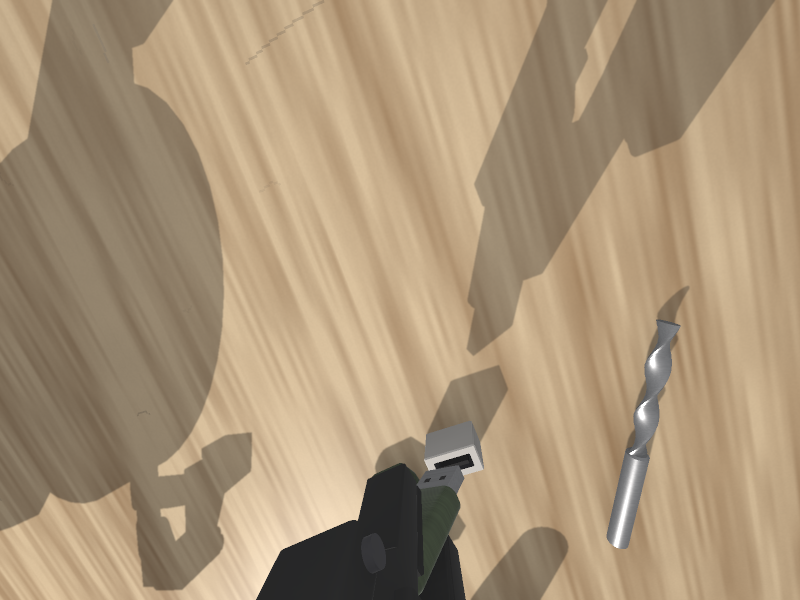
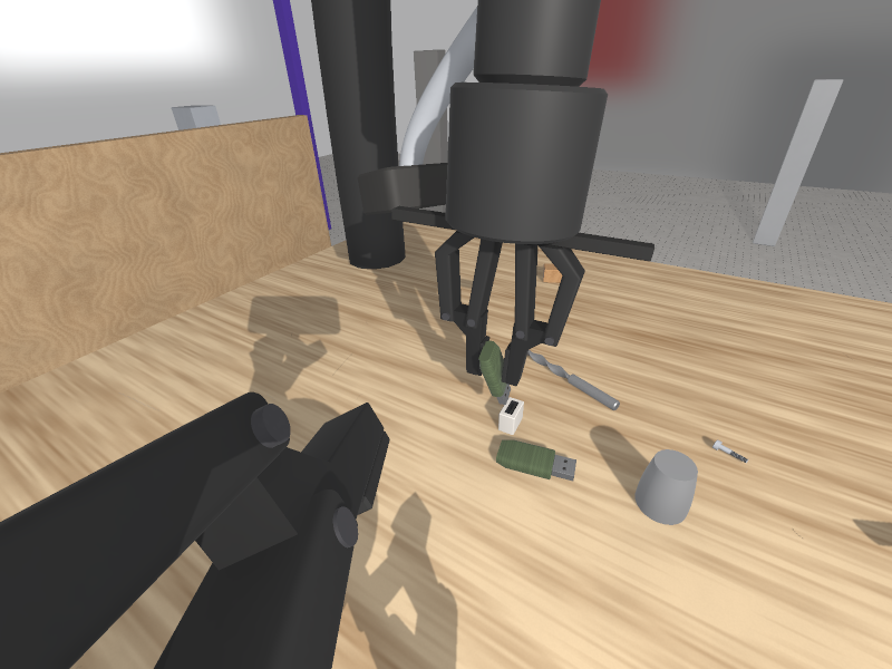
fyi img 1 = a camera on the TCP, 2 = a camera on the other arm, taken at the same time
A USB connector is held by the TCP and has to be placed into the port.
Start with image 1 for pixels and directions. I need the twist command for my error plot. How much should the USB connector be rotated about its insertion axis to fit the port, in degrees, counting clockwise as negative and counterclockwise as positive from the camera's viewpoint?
-5°
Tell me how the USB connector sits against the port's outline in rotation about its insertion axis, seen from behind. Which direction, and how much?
Counterclockwise, 5 degrees
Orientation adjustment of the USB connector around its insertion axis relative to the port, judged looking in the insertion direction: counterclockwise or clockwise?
clockwise
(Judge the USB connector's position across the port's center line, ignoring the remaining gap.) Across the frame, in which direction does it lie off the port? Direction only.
left
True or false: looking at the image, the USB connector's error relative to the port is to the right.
False
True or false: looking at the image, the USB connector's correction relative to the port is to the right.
True
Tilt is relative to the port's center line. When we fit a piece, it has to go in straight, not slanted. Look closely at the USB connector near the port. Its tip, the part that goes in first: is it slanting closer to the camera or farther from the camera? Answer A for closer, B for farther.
B
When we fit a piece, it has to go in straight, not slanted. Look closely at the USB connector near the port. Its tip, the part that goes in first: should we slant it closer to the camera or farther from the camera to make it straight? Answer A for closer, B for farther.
A
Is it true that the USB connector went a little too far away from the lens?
No
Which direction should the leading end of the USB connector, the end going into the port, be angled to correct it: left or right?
left
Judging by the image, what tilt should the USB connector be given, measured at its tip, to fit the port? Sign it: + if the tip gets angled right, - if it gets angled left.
-20°
